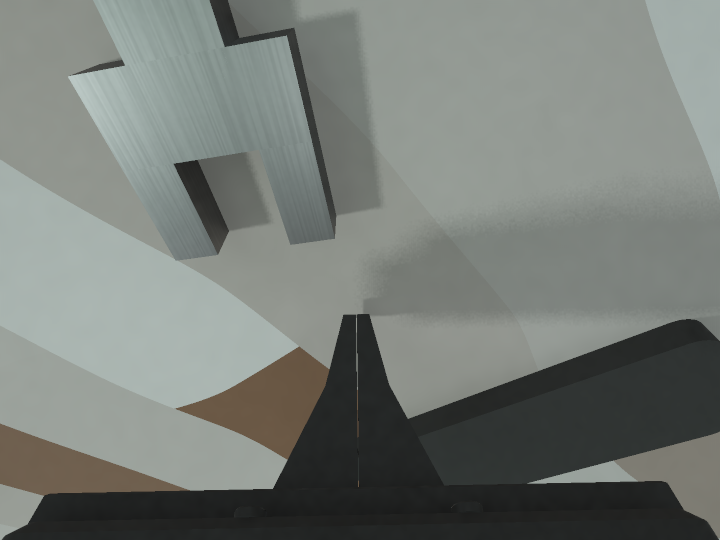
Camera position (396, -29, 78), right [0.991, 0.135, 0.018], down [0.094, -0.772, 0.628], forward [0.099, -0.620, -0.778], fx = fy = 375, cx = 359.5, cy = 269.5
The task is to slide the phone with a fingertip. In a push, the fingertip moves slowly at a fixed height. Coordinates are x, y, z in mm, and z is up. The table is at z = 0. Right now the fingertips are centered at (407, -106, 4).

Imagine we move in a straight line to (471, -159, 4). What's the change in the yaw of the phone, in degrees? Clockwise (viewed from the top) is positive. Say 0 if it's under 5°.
0
